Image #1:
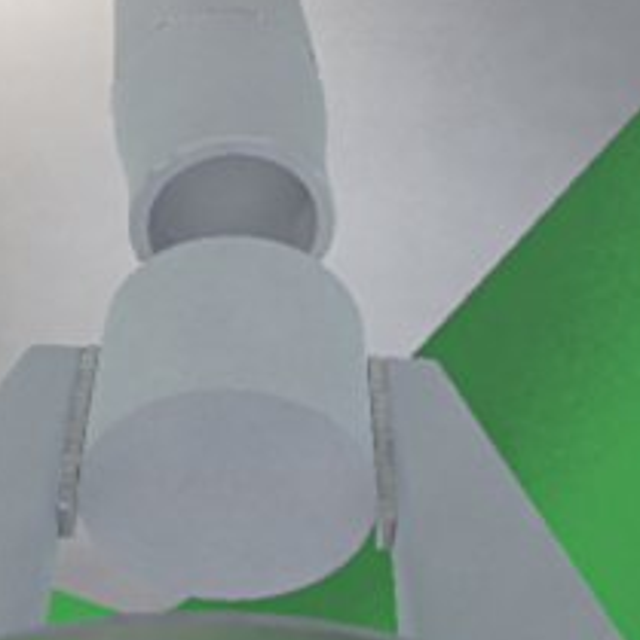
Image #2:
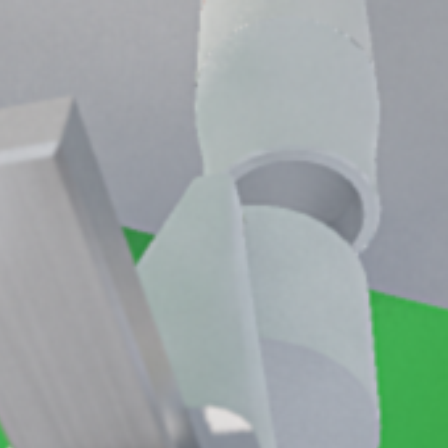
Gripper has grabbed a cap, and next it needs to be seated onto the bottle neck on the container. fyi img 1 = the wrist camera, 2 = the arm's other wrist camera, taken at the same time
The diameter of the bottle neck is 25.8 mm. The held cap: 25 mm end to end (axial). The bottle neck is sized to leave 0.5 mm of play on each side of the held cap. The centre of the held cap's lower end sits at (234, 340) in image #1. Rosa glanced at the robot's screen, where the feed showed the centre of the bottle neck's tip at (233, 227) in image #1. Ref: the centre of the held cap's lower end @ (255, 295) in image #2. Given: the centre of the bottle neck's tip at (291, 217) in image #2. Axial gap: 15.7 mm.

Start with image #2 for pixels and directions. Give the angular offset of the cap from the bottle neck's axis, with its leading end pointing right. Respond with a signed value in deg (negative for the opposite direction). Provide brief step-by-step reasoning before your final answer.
Leading end at (255, 295)
10 mm back along its center line: (253, 345)
If it were straight, that would be at (256, 350)
The difference has a component of 1.9 px left
At about 7.81 px/mm, that's 1.9 / 7.81 = 0.2 mm
Its back end leans asin(0.2 / 10) = 1° that way, so its leading end points right
Answer: +1

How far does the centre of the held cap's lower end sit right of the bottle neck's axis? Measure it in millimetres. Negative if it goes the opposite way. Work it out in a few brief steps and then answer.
Leading end at (255, 295), bottle neck at (291, 217)
Gap along the axis ≈ 15.7 mm
Pushed straight on, it lands at (255, 219)
Its miss has a component of 36.6 px left
Scale that way ≈ 6.88 px/mm
Offset = 36.6 / 6.88 = 5.3 mm
Answer: -5.3

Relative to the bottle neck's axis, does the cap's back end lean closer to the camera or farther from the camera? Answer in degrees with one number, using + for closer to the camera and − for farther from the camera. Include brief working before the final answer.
Leading end at (255, 295)
10 mm back along its center line: (253, 345)
If it were straight, that would be at (256, 350)
The difference has a component of 4.8 px closer to the camera
At about 5.33 px/mm, that's 4.8 / 5.33 = 0.9 mm
Its back end leans asin(0.9 / 10) = 5° that way, so its leading end points farther from the camera
Answer: +5

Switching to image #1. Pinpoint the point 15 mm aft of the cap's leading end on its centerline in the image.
(230, 429)

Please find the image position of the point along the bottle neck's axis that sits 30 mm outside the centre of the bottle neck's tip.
(252, 387)

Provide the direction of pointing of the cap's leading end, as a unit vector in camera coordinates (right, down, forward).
[0.00, -0.59, 0.81]

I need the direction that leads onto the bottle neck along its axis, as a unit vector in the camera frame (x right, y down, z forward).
[-0.09, -0.58, 0.81]

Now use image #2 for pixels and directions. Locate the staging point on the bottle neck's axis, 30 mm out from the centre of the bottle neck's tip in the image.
(298, 373)

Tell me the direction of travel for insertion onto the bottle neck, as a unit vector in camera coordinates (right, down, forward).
[-0.02, -0.66, 0.76]

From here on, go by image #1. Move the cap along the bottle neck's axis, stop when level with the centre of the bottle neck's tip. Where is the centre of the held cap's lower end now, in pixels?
(225, 261)

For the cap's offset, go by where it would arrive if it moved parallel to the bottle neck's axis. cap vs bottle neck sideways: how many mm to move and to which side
1.5 mm, right

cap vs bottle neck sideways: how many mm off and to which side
1.5 mm, left
